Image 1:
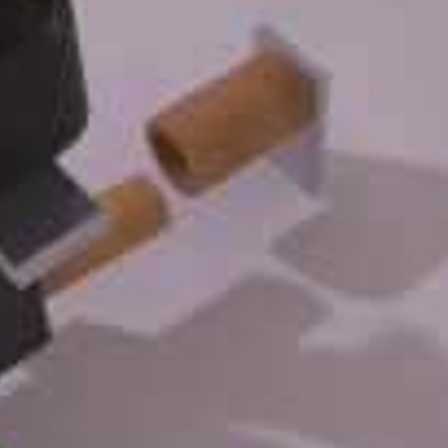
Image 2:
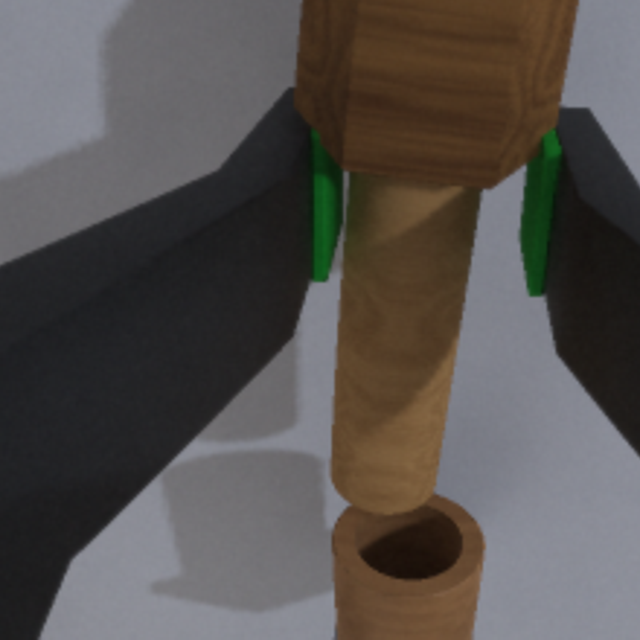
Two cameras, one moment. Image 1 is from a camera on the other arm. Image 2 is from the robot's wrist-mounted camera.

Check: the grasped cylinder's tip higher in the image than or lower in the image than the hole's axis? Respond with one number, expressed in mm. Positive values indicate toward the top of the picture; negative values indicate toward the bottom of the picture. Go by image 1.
-7.3
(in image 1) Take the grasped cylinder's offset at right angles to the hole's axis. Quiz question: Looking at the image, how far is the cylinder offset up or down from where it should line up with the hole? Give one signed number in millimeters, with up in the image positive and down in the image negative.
-7.3 mm
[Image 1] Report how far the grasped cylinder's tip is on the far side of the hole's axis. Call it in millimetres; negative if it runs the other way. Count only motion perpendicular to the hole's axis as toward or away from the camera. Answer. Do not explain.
+2.1
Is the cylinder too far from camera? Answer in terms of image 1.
Yes
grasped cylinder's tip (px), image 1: (153, 200)
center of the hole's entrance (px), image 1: (171, 158)
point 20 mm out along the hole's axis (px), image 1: (114, 194)
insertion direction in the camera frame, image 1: [0.77, -0.53, 0.34]
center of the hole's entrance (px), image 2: (408, 539)
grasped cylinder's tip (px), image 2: (383, 475)
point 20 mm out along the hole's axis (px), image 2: (412, 464)
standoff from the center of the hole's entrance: 10.5 mm
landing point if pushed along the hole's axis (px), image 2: (382, 513)
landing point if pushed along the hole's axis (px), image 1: (182, 181)
